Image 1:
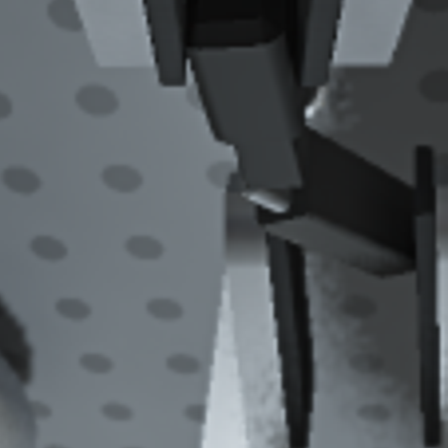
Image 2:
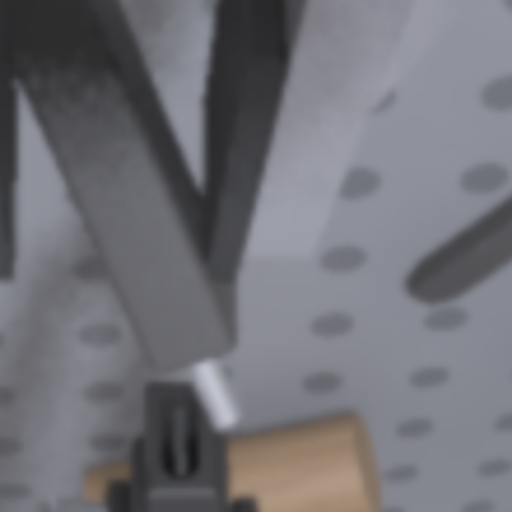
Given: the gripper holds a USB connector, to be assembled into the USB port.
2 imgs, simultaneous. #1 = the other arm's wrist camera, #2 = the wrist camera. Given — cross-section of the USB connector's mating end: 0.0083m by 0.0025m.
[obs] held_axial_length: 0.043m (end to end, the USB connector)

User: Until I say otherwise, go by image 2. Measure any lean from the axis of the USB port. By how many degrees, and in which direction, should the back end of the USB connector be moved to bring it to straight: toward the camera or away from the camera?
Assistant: 18.4°, toward the camera

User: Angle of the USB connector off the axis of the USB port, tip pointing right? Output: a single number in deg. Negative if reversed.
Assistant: +20.5

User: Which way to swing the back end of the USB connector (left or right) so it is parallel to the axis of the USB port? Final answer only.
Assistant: right

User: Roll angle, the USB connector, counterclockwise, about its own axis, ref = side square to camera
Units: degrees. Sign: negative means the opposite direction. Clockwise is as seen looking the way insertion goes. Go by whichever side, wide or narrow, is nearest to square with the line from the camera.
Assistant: -13.4

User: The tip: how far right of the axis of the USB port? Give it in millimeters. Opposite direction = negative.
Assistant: +3.8

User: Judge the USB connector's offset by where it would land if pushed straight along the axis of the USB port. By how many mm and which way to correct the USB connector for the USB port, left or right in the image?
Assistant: 3.8 mm left
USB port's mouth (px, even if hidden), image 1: (278, 143)
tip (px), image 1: (246, 157)
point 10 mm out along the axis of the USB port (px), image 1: (294, 200)
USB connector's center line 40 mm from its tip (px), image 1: (408, 238)
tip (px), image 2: (228, 398)
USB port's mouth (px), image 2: (179, 434)
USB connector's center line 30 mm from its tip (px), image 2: (83, 68)
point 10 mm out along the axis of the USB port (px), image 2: (178, 357)
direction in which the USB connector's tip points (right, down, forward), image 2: [0.37, 0.84, 0.40]
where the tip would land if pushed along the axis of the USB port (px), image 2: (227, 423)
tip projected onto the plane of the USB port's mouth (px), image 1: (240, 137)

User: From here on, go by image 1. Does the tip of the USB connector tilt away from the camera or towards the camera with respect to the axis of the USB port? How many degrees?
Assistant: towards, 13.1°

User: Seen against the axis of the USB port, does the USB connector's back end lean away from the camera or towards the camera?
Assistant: away
